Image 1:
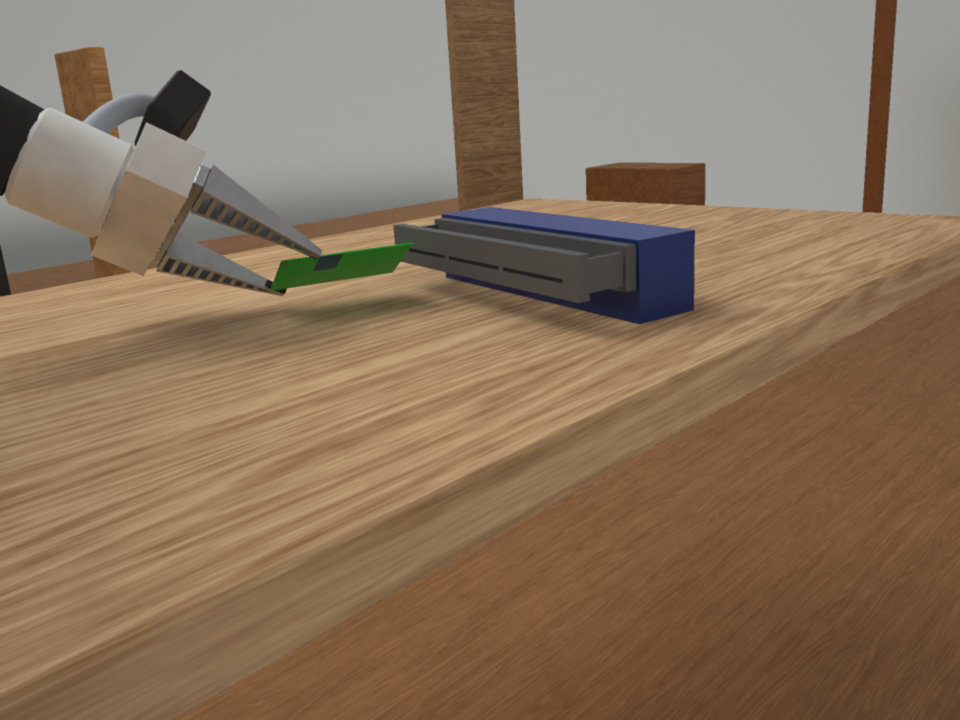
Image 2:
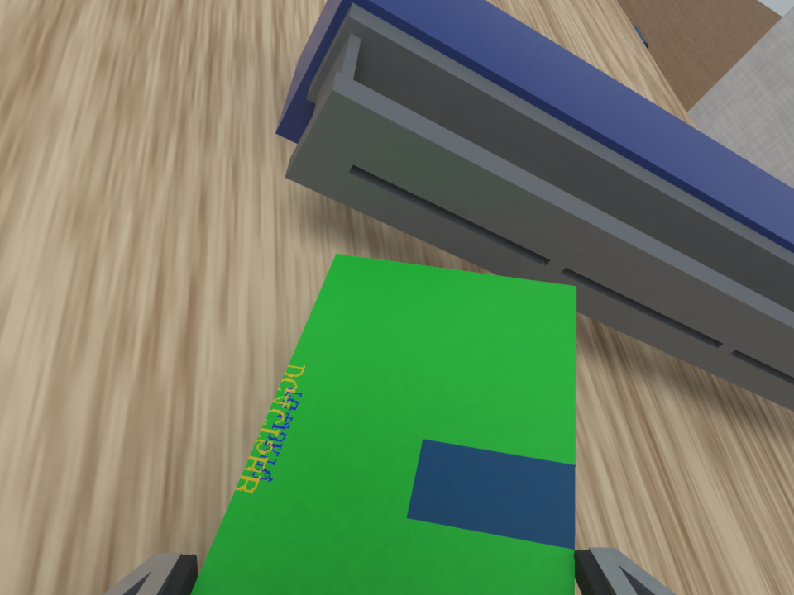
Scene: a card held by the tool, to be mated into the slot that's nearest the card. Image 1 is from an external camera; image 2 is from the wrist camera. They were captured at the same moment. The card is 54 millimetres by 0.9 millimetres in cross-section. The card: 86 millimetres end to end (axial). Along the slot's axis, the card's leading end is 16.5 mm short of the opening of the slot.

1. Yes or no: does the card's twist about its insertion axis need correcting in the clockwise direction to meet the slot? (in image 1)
Yes
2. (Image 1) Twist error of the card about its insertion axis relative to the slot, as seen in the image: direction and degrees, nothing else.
counterclockwise 29°
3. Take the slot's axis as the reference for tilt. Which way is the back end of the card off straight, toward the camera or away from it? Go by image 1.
Away from the camera, by 9°.
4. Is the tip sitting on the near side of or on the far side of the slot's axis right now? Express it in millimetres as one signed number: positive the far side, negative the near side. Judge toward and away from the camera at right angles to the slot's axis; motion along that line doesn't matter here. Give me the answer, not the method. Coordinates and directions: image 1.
-0.1
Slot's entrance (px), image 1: (423, 252)
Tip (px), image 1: (402, 258)
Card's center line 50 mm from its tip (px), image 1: (330, 268)
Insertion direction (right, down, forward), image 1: [0.82, -0.21, 0.53]
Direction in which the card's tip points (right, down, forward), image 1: [0.90, -0.18, 0.39]
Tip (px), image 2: (453, 270)
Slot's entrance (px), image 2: (454, 218)
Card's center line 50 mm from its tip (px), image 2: (413, 455)
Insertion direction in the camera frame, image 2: [0.05, -0.72, 0.69]
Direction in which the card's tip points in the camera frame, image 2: [0.20, -0.66, 0.73]
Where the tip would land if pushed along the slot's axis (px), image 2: (453, 222)
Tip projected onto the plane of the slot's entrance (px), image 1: (423, 254)
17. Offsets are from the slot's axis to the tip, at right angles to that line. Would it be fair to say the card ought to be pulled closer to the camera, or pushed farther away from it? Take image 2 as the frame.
pulled
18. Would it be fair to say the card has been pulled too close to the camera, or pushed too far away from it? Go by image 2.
pushed
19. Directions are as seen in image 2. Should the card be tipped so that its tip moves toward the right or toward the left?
Its tip should move toward the left.
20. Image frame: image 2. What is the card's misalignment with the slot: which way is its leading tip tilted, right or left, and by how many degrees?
Right, 8 degrees
